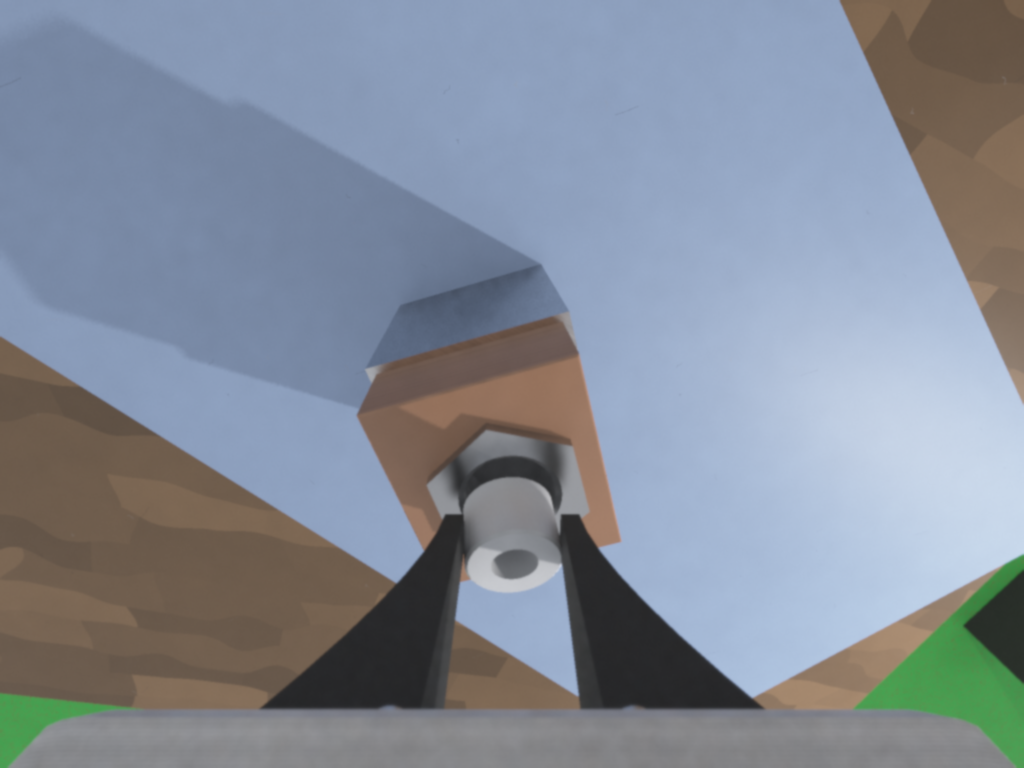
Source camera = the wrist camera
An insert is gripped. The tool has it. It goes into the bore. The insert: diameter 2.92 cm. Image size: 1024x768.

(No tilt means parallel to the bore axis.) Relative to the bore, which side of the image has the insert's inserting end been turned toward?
Left

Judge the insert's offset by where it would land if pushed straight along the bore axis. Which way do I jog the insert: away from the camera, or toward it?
toward

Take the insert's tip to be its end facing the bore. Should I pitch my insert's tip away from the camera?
Yes.

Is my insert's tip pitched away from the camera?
No.

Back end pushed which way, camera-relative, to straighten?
Toward the camera.

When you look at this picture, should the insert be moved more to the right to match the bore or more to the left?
right
